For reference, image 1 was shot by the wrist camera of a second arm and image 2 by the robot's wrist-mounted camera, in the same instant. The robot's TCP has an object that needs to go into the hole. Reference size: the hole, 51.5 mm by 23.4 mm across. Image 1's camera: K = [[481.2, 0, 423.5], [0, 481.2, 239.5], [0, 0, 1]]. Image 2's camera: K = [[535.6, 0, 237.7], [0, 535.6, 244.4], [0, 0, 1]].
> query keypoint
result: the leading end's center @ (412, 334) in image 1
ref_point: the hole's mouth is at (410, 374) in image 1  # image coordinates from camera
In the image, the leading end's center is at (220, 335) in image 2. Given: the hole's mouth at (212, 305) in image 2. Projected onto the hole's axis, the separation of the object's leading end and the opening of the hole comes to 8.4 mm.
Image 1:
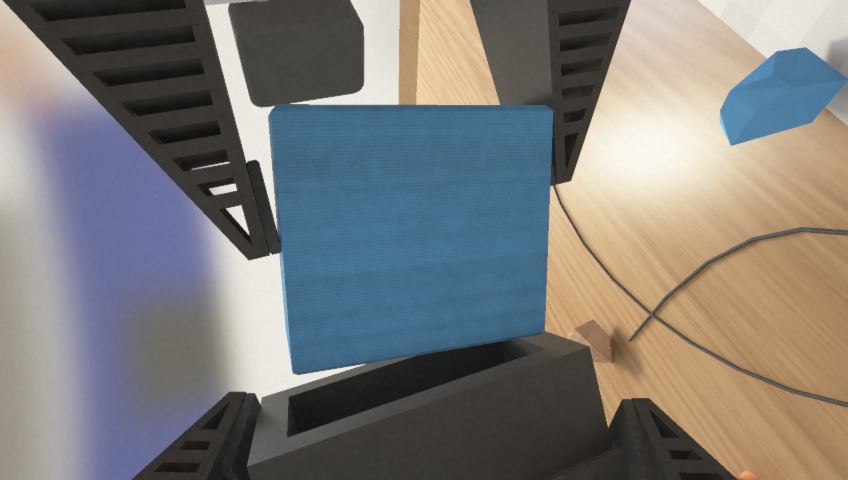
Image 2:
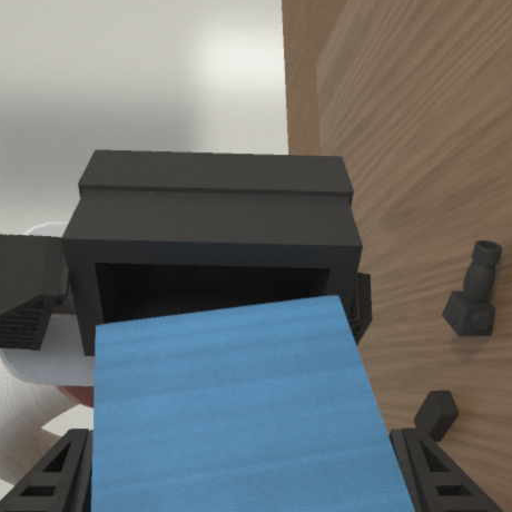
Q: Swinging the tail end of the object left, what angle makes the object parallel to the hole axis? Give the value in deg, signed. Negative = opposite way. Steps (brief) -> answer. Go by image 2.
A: Leading end at (220, 335)
30 mm back along its center line: (242, 474)
If it were straight, that would be at (215, 459)
The difference has a component of 29.2 px right
At about 5.61 px/mm, that's 29.2 / 5.61 = 5.2 mm
Its tail end leans asin(5.2 / 30) = 10° that way, so its leading end points left
Answer: 10

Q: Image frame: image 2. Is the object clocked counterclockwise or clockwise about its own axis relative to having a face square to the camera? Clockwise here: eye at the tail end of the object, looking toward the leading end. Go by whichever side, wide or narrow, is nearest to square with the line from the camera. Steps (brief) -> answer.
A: Across its leading end, its midline runs from (110, 350) to (326, 321)
Square to the camera, that would run from (111, 354) to (326, 317)
So it's rolled about 4° clockwise
Answer: Clockwise

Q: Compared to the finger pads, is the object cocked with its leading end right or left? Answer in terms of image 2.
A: Left

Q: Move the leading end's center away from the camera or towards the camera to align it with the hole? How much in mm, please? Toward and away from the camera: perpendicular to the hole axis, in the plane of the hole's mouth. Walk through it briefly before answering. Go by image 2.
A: Image 2: leading end at (220, 335), hole at (212, 305)
Image 1: leading end at (412, 334), hole at (410, 374)
Let g be the gap along the axis, d the offset away from image 2's camera, and s the offset to the right in image 2
s ≈ 2.1 mm
In image 2 it looks 6.4 mm out along the axis: 0.67 g + 0.74 d - 0.01 s = 6.4
In image 1 it looks 7.7 mm out along the axis: 0.95 g - 0.3 d + 0.04 s = 7.7
Solving: g = 8.4 mm, d = 1.1 mm
Answer: 1.1 mm towards

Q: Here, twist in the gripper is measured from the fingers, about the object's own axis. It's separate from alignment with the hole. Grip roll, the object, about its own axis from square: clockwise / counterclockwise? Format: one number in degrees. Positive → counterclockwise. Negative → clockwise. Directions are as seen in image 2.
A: -1

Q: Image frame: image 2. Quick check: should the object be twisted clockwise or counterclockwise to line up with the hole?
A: clockwise

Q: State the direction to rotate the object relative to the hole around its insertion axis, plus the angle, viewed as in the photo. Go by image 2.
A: clockwise, 2°

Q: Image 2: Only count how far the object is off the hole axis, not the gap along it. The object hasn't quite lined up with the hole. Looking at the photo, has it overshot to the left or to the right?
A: It has overshot to the right.

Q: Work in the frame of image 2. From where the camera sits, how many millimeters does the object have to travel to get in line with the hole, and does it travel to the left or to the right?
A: 2.1 mm, to the left

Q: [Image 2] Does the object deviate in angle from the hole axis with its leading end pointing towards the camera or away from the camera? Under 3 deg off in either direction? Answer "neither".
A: Towards

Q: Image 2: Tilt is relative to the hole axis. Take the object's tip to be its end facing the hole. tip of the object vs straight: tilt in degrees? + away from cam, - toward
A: -12°
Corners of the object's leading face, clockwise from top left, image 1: (290, 333), (494, 304), (537, 335), (298, 375)
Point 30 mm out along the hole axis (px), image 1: (376, 236)
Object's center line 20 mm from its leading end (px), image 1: (410, 240)
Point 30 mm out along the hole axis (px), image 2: (205, 414)
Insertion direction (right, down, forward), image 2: [0.00, -0.58, 0.82]
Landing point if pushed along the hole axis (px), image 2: (221, 309)
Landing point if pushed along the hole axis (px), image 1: (421, 372)
